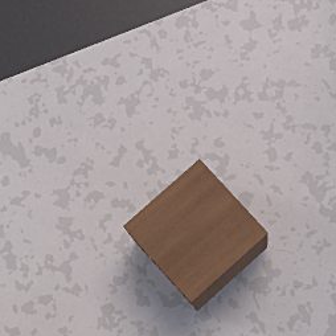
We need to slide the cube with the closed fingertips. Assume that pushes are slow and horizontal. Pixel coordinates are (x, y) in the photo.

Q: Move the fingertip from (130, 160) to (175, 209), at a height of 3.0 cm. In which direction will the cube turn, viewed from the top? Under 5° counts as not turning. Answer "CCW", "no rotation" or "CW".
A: no rotation
